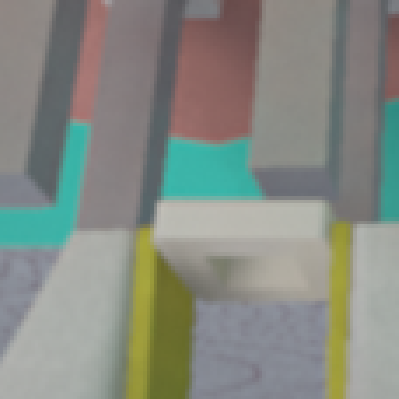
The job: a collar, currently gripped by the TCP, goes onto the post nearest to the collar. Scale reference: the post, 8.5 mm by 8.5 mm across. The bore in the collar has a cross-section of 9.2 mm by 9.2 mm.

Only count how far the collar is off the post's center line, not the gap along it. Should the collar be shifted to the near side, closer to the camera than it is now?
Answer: No
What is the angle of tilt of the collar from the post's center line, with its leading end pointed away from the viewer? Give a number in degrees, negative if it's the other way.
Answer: 0
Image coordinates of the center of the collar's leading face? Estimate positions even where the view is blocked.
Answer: (262, 234)
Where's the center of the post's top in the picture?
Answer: (295, 184)
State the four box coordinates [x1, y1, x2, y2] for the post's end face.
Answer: [248, 165, 339, 202]
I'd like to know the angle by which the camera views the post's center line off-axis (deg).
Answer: 63°
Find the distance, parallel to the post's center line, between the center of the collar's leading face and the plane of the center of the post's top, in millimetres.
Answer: 7.2 mm
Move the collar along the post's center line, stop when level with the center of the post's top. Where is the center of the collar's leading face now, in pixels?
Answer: (267, 176)
